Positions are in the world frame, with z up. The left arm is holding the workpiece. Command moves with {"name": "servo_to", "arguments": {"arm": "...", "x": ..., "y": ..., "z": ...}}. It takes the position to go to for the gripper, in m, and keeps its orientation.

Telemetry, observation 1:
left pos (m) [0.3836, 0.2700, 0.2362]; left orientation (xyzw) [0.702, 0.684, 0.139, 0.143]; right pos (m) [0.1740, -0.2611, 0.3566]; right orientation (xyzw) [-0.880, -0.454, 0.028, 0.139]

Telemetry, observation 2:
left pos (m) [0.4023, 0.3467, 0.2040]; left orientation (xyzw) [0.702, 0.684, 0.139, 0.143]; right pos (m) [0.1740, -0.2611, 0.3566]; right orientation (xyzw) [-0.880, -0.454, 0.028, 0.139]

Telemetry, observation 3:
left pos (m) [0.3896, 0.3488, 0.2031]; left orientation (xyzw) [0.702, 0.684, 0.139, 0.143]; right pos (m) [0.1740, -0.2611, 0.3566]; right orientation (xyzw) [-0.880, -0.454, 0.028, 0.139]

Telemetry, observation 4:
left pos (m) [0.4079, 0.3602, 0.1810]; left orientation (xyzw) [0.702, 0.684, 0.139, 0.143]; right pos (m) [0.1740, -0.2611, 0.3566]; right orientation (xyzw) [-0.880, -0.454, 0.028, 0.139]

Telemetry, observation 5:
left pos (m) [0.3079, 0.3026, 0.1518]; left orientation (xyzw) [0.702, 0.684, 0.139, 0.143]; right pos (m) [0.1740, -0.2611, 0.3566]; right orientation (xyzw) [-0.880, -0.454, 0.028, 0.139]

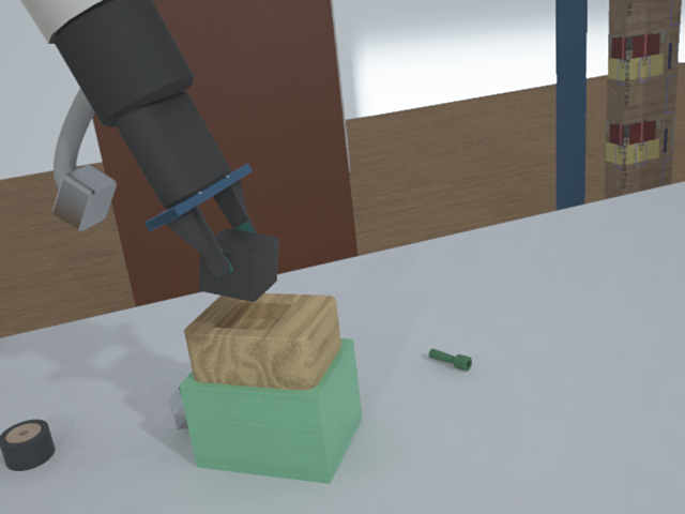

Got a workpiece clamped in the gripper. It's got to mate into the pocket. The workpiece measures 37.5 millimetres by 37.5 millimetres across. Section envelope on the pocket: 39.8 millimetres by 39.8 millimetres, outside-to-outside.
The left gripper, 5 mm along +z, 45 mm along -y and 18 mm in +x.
{"name": "servo_to", "arguments": {"arm": "left", "x": 0.3259, "y": 0.2576, "z": 0.1568}}
